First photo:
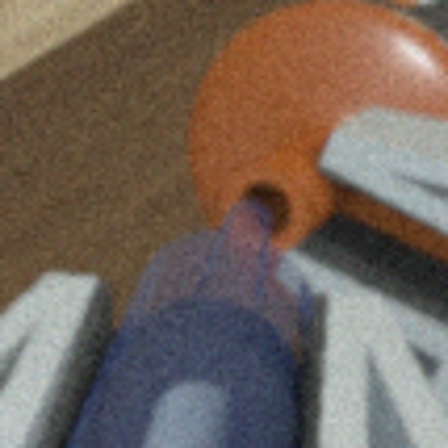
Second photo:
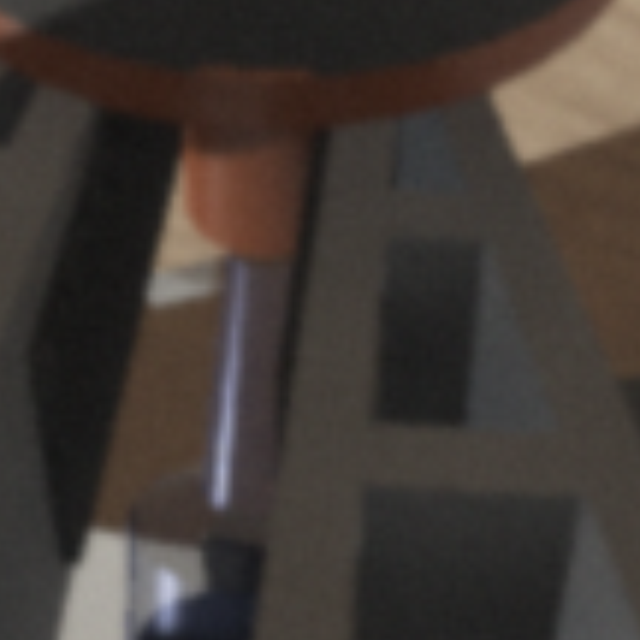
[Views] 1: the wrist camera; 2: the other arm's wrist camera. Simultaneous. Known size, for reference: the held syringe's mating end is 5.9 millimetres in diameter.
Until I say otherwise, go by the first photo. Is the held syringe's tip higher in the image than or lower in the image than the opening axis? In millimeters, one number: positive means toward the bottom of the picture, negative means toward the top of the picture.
0.0
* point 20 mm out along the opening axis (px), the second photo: (265, 406)
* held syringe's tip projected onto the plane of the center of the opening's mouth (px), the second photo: (264, 201)
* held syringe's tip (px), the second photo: (264, 251)

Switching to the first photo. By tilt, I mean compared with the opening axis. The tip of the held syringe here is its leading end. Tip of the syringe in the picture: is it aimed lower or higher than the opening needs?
higher
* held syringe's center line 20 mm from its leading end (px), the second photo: (245, 502)
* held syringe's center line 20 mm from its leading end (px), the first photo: (227, 304)
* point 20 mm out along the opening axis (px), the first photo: (182, 267)
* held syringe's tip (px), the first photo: (248, 221)
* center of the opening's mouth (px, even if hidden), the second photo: (264, 201)
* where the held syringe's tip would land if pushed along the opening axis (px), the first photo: (264, 210)
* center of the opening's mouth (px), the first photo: (264, 210)
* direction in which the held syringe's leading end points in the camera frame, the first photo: [-0.01, -0.22, 0.98]

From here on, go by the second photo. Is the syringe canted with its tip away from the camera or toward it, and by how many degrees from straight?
Tip away from the camera, 17°

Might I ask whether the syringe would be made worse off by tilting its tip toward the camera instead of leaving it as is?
No
